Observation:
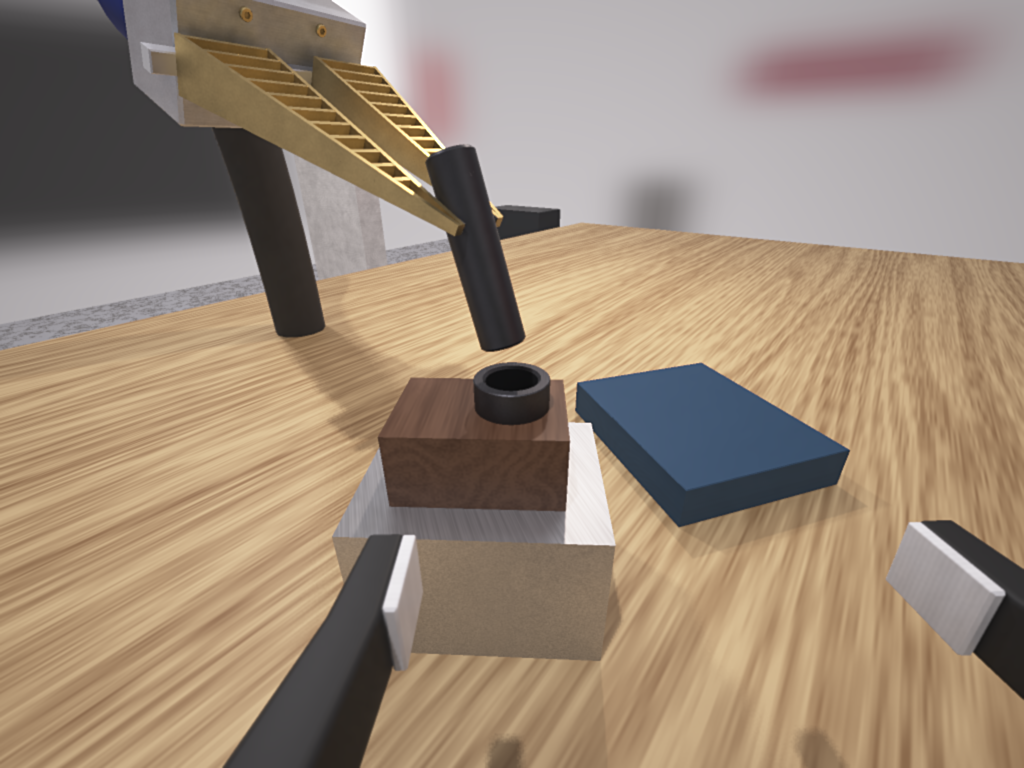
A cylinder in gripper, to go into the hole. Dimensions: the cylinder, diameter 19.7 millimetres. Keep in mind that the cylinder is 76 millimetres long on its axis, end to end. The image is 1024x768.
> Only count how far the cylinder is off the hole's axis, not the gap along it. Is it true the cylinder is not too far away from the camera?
No

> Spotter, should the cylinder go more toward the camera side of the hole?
Yes

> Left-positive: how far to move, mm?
-3.0 mm

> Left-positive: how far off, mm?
3.0 mm

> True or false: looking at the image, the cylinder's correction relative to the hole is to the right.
True

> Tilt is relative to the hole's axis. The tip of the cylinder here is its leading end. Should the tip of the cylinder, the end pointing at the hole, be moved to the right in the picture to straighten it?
No

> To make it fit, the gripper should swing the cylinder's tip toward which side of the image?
Left

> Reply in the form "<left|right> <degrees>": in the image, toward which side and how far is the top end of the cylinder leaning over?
left 14.7

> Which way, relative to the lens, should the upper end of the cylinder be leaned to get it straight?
Toward the lens

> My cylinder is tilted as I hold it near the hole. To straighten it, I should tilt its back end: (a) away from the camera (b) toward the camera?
b

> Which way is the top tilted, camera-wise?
Away from the camera.
